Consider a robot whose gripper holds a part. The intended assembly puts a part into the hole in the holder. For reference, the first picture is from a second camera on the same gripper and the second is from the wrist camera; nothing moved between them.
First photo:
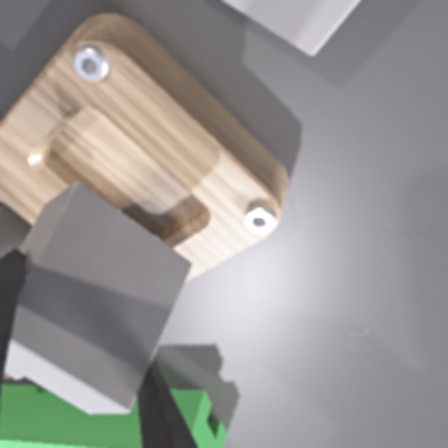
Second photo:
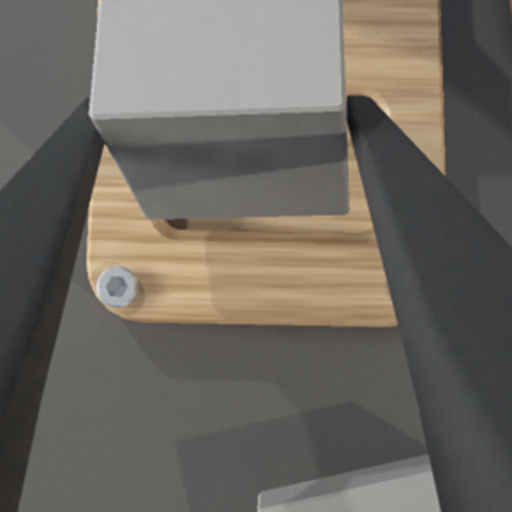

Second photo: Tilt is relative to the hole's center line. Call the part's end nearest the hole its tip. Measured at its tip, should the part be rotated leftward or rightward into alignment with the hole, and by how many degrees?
Leftward, 5°
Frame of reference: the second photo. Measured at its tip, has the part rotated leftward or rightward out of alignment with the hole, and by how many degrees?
Rightward, 5°
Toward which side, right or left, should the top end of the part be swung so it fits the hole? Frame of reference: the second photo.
right
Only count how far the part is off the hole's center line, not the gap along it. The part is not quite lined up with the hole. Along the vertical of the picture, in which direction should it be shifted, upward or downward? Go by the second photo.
Upward
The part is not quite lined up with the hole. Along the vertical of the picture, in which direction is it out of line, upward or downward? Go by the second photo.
Downward
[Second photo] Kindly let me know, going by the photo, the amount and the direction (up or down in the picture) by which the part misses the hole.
Down, 2.4 mm
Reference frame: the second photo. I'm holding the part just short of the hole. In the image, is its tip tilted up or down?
Down
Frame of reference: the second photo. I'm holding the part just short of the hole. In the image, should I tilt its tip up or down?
Up
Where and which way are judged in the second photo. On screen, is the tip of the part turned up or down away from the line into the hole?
down
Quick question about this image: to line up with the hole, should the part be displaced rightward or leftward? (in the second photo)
It should be displaced rightward.
